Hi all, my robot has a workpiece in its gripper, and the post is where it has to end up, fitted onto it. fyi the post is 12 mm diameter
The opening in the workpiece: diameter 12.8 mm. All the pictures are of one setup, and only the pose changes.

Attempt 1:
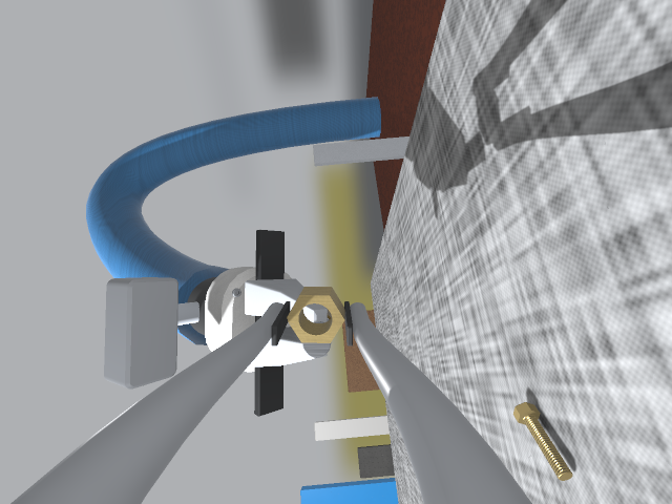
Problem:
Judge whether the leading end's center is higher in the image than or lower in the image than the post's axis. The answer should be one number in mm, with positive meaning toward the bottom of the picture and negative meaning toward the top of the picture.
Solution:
-14.7
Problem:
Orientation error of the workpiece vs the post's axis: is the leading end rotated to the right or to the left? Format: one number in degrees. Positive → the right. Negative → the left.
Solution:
4.1
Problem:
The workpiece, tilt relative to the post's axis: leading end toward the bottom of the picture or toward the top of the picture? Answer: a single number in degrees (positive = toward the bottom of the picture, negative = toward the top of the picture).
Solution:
-15.0
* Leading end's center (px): (318, 309)

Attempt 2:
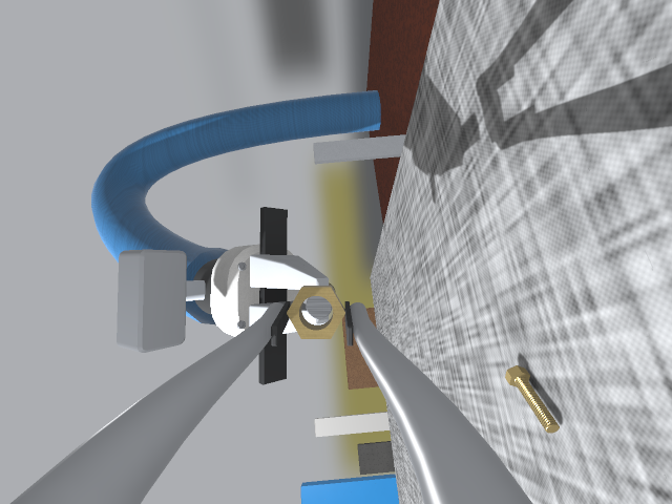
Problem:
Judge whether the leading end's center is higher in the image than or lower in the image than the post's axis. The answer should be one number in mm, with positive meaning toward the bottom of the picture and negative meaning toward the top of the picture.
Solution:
0.0
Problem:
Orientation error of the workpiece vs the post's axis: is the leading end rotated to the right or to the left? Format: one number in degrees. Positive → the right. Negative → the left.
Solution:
0.0
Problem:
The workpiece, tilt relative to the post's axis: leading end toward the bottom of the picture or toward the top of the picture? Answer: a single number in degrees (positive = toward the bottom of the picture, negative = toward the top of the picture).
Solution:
0.0
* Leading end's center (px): (317, 309)
